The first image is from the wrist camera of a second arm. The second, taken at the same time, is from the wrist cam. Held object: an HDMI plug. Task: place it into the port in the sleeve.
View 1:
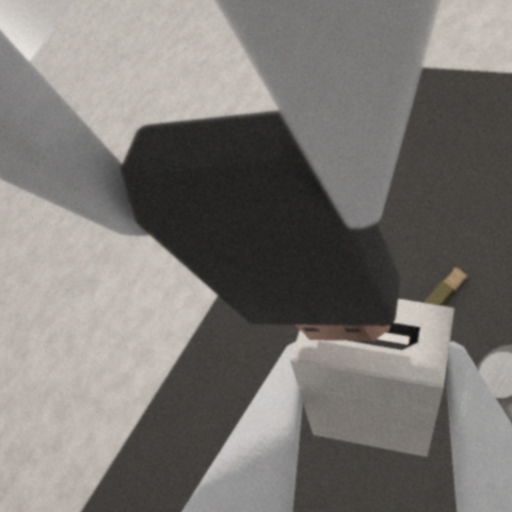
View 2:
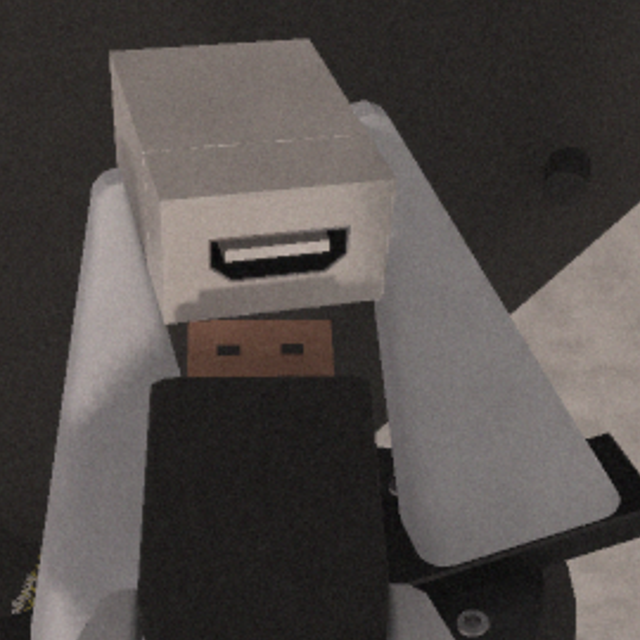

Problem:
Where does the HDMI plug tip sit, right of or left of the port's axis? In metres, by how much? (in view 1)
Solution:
left, 0.0047 m

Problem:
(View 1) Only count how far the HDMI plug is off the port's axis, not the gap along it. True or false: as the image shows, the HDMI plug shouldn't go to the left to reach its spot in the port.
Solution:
True

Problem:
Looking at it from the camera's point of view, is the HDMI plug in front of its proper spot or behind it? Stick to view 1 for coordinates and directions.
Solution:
front

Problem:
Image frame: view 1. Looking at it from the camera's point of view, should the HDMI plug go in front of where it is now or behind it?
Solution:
behind

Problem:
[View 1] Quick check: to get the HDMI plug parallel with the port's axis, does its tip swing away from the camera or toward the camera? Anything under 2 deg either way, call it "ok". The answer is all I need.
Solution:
toward

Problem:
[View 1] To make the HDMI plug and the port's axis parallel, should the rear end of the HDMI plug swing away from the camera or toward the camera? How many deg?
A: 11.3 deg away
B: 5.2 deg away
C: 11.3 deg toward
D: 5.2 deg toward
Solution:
B

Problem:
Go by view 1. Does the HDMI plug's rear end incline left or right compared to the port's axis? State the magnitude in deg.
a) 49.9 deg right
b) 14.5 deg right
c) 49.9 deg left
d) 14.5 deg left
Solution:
d

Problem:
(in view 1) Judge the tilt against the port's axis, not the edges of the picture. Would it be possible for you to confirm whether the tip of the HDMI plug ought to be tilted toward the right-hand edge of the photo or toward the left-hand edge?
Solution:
It ought to be tilted toward the left-hand edge.

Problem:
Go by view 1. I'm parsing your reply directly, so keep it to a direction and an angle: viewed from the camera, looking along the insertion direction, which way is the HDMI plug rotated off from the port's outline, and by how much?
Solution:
counterclockwise 3.1°
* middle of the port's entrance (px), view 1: (374, 332)
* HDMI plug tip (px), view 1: (343, 327)
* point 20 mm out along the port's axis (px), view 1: (373, 255)
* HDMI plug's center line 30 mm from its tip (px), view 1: (251, 205)
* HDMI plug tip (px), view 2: (260, 334)
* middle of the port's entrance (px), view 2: (279, 255)
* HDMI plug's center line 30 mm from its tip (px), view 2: (263, 588)
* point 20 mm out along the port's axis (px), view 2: (333, 374)
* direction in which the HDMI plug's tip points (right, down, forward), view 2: [-0.03, -0.79, 0.61]
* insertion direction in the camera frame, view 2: [-0.26, -0.68, 0.69]
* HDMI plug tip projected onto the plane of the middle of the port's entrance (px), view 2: (243, 292)
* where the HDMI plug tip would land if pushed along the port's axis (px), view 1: (346, 350)
